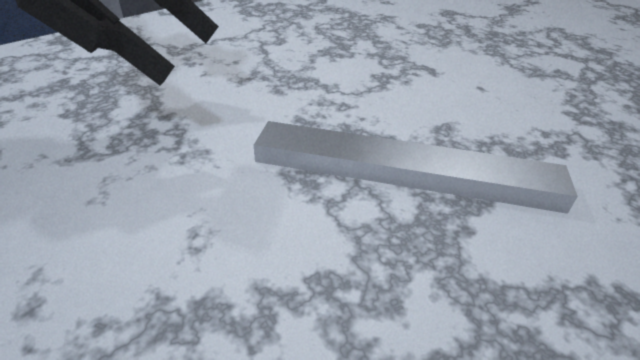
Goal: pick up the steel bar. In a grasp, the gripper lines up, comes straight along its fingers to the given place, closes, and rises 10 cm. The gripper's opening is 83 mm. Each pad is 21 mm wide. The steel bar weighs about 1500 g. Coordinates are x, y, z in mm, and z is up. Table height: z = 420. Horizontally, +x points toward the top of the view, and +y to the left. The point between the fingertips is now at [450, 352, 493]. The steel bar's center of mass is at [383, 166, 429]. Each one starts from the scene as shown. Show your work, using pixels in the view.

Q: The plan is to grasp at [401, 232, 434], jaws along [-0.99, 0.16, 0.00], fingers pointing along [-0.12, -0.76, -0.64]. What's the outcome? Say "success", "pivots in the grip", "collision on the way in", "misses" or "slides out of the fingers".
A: Open fingertips: [321, 174] and [334, 120]
Their height above the table: 14 mm
Way in: clear.
The fingers overlap it by 20 mm from their tips.
Width at the pads: 41 mm
Once gripped, the pads press on it about 5° from head-on.
Weight: about 1500 g
Center of mass: [405, 163]
That's more twist than the pads can resist.
Answer: pivots in the grip

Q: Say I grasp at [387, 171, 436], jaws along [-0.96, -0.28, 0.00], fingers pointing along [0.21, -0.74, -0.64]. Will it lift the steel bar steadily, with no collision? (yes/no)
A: Open fingertips: [381, 128] and [422, 184]
Their height above the table: 16 mm
Way in: clear.
The fingers overlap it by 17 mm from their tips.
They meet a corner or a slope.
That's too steep for friction to hold.
Answer: no
